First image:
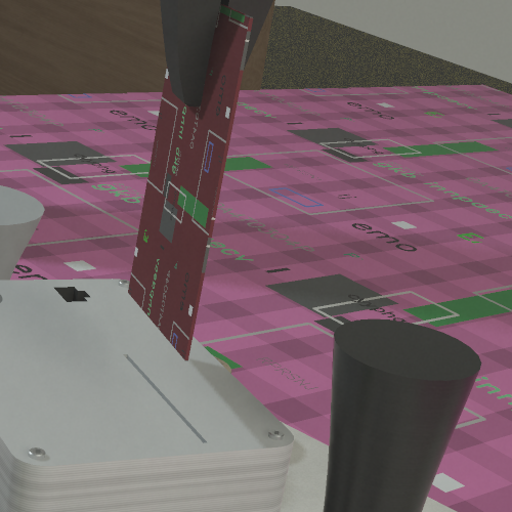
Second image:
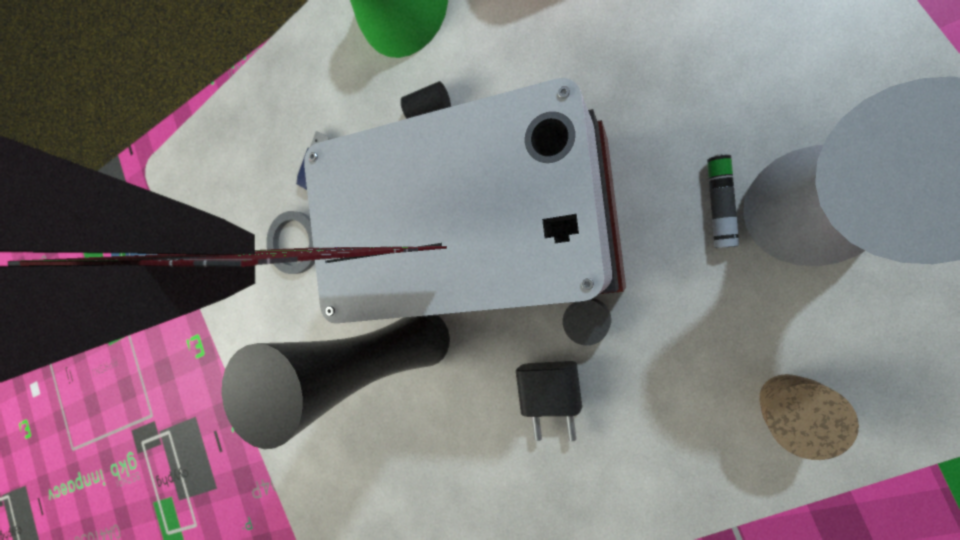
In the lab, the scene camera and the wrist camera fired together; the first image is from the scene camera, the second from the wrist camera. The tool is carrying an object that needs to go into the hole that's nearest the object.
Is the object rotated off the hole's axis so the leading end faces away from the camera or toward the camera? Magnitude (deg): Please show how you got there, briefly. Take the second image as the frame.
If it were straight, the object would be seen about 34° from end-on
It's seen about 30° from end-on
Its tail end leans 34 - 30 = 4° toward the camera, so its leading end points away from the camera
Final answer: away, 4°
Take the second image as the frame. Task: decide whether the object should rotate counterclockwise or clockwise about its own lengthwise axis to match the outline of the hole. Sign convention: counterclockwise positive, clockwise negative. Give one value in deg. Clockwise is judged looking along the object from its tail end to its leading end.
7
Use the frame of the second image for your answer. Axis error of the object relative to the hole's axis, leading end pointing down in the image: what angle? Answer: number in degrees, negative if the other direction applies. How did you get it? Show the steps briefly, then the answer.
Leading end at [375, 248]
50 mm back along its center line: [271, 254]
If it were straight, that would be at [260, 243]
The difference has a component of 10.6 px down in the image
At about 4.06 px/mm, that's 10.6 / 4.06 = 2.6 mm
Its tail end leans asin(2.6 / 50) = 3° that way, so its leading end points up in the image
Final answer: -3
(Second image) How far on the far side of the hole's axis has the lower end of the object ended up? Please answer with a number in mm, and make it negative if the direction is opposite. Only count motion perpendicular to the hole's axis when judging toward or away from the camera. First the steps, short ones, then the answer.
The second image: leading end at [375, 248], hole at [380, 253]
The first image: leading end at [156, 325], hole at [163, 396]
Let g be the gap along the axis, d the offset away from the second image's camera, and s the offset downward in the second image
s ≈ -2.0 mm
In the second image it looks 1.6 mm out along the axis: 0.55 g + 0.84 d + 0.01 s = 1.6
In the first image it looks 18.5 mm out along the axis: 0.91 g - 0.4 d + 0.13 s = 18.5
Solving: g = 16.7 mm, d = -9.0 mm
Final answer: -9.0
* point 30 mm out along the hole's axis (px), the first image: [179, 292]
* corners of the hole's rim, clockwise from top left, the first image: [124, 356], [128, 355], [205, 440], [201, 441]
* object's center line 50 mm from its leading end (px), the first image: [189, 142]
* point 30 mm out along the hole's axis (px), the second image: [329, 252]
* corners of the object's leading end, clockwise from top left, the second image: [314, 247], [443, 246], [443, 248], [314, 249]
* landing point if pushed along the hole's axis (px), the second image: [400, 249]
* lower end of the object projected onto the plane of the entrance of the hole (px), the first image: [147, 381]
